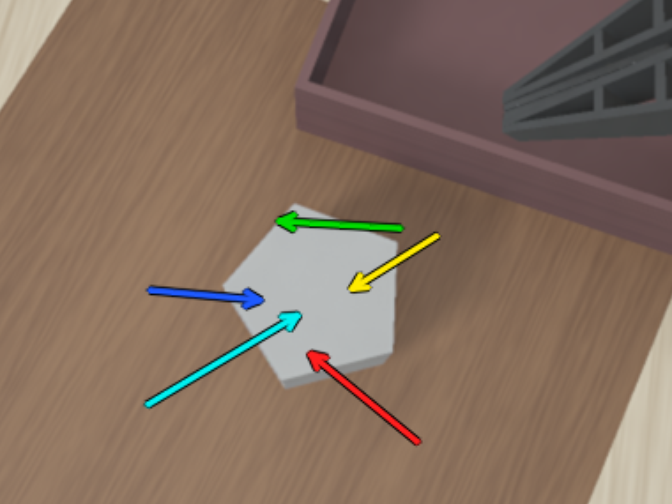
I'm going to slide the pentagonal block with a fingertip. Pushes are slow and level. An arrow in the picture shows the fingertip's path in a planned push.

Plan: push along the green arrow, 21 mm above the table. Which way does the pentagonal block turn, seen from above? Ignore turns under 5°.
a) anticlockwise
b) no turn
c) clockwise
a
